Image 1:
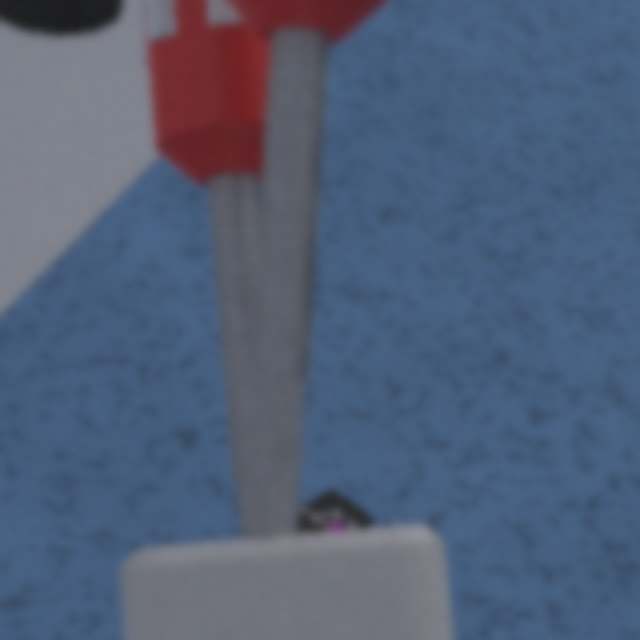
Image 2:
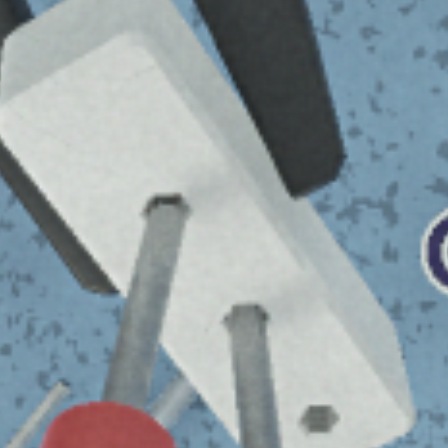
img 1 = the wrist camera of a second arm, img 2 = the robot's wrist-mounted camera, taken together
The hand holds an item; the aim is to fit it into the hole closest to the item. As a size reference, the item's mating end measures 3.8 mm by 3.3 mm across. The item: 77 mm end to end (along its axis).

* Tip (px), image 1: (269, 538)
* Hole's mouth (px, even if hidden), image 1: (270, 549)
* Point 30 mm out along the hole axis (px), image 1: (230, 88)
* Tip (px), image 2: (167, 217)
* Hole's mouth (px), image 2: (166, 213)
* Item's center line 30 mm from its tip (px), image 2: (119, 415)
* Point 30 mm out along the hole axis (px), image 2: (177, 405)
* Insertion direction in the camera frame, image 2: [0.05, -0.57, 0.82]
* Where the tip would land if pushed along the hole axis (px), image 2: (166, 213)
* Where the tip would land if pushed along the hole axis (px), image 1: (270, 549)

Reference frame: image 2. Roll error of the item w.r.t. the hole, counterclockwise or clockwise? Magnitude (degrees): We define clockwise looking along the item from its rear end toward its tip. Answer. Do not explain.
Clockwise, 8.4 degrees

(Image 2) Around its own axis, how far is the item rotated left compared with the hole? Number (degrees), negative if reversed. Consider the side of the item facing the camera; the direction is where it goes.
-8.4

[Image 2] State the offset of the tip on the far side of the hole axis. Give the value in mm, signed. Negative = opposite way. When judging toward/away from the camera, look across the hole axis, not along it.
0.1

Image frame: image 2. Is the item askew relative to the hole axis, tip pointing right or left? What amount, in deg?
Right, 9.2 degrees

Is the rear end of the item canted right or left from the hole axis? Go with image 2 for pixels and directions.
Left

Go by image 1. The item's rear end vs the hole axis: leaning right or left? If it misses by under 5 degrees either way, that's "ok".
Right
